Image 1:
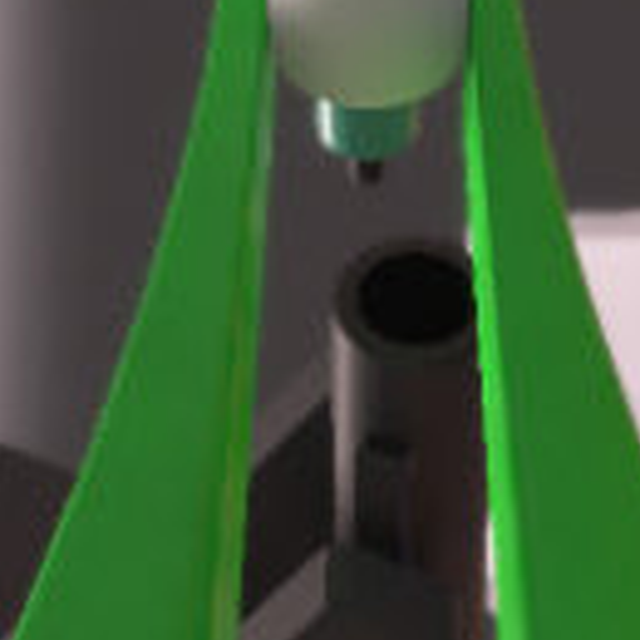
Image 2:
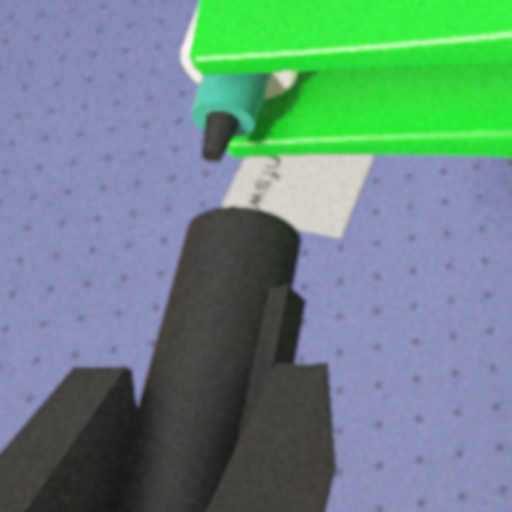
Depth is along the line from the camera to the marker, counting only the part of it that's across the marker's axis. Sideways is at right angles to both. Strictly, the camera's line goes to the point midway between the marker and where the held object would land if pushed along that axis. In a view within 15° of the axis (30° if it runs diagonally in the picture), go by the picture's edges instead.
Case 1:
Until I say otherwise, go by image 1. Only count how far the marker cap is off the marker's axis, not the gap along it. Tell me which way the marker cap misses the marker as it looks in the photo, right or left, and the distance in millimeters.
Right, 4.1 millimeters
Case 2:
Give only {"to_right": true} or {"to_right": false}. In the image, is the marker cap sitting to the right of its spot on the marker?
{"to_right": true}
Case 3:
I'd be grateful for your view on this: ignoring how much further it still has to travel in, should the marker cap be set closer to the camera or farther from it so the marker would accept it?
farther
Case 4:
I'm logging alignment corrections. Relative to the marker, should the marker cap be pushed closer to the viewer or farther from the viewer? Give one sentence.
It should be pushed farther from the viewer.
